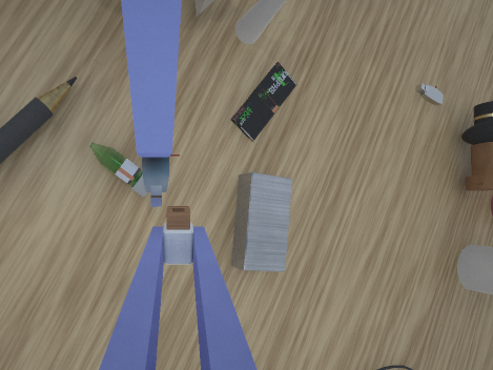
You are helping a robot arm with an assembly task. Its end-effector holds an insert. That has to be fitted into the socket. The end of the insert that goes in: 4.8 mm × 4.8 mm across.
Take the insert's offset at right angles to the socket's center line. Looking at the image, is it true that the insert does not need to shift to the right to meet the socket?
No
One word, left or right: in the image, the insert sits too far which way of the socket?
left
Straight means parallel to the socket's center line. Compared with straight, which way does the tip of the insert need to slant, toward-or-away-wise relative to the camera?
Away from the camera
